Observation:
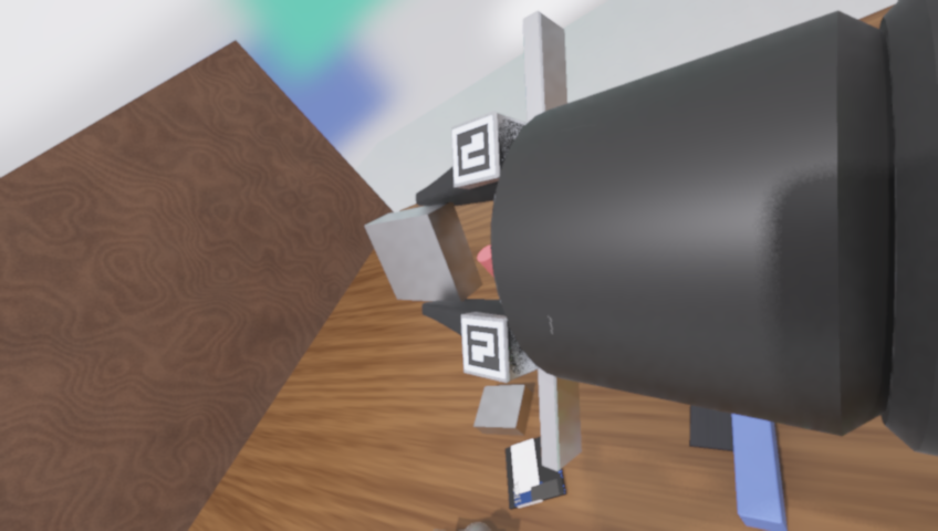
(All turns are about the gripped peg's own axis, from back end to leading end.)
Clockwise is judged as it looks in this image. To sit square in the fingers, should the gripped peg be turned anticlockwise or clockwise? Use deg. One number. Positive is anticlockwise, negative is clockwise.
-24

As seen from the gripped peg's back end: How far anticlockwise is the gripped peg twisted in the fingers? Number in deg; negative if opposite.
24

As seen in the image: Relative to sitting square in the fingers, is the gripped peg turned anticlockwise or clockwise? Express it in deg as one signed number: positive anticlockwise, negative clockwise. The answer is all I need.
24

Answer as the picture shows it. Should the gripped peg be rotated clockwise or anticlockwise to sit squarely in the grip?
Clockwise
